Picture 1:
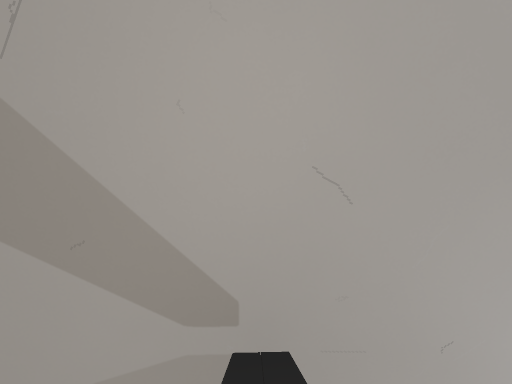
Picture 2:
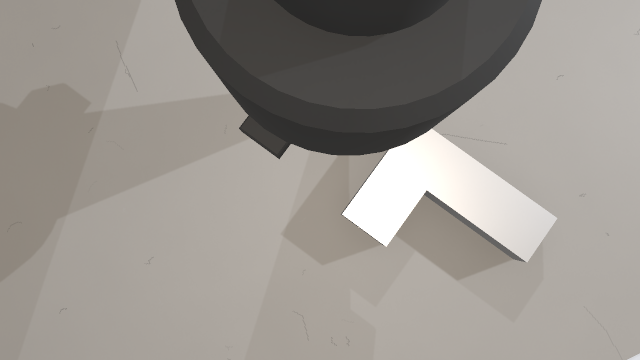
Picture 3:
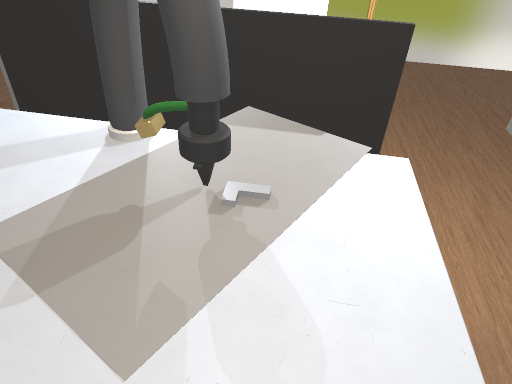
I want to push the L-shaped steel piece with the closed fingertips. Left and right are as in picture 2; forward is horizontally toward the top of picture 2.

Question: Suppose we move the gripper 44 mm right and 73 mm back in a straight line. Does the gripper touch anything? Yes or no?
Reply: Yes
